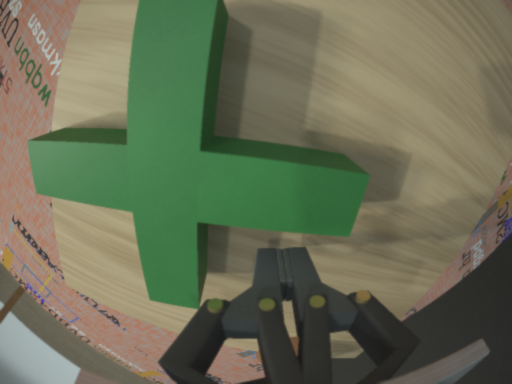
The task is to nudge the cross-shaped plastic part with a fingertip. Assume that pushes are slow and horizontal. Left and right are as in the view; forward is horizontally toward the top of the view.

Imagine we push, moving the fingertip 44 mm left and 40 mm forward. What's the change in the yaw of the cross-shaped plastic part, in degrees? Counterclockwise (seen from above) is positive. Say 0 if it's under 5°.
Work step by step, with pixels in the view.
The push goes from [281, 258] to [158, 165].
In the view, it goes mostly left.
The center of mass is at [173, 171].
The push's line passes through the center of mass.
Pushing left, through the center of mass, slides it with almost no turn.
Answer: 0
